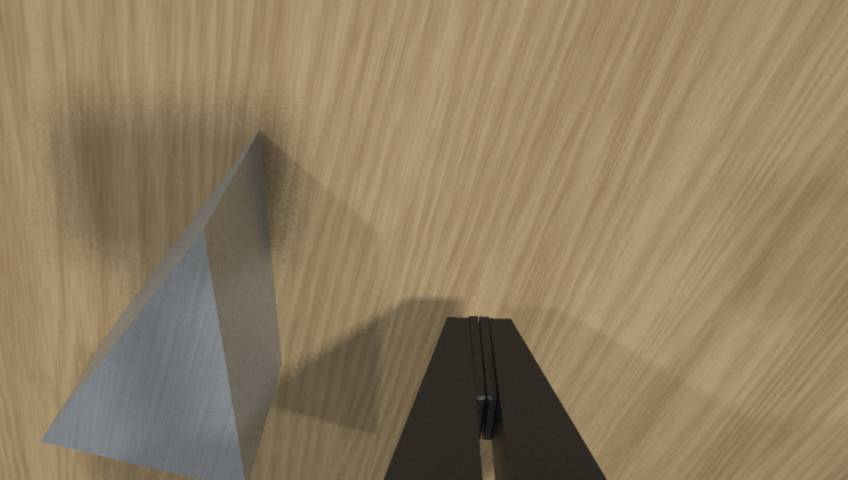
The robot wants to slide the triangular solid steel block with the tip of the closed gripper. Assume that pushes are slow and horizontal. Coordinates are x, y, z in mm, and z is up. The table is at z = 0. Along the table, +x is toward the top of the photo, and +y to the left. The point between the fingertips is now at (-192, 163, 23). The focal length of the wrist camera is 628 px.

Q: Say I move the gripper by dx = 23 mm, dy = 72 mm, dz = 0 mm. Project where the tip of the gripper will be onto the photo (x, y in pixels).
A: (141, 252)

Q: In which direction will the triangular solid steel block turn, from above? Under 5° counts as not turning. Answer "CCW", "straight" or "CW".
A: CCW

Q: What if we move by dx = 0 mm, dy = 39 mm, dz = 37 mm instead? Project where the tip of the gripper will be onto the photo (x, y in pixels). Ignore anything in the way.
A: (273, 469)

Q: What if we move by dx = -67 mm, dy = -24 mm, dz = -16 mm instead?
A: (539, 462)

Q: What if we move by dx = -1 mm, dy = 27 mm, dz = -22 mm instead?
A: (369, 280)
